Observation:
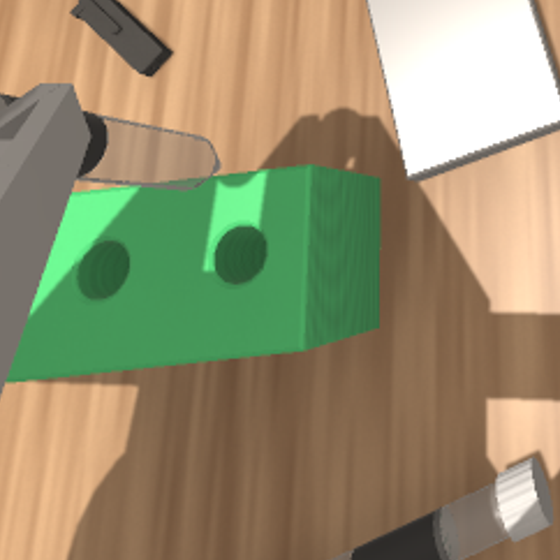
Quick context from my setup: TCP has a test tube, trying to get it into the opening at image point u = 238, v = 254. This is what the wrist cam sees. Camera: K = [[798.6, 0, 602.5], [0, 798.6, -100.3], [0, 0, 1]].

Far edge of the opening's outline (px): (212, 252)
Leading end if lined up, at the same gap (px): (218, 255)

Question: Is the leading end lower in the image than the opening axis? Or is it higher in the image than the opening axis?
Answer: Higher

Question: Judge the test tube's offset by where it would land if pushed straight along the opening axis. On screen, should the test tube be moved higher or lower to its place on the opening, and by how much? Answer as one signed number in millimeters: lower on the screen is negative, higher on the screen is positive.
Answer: -13 mm
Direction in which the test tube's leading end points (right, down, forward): [0.09, 0.39, 0.92]
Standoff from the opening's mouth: 6 mm
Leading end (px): (215, 166)
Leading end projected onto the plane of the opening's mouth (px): (234, 169)

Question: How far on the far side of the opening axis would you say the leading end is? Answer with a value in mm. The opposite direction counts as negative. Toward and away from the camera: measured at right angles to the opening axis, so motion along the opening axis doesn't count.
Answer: 4
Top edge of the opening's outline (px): (244, 225)

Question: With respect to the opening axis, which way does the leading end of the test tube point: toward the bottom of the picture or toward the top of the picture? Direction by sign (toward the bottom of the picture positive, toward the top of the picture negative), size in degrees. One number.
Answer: 0
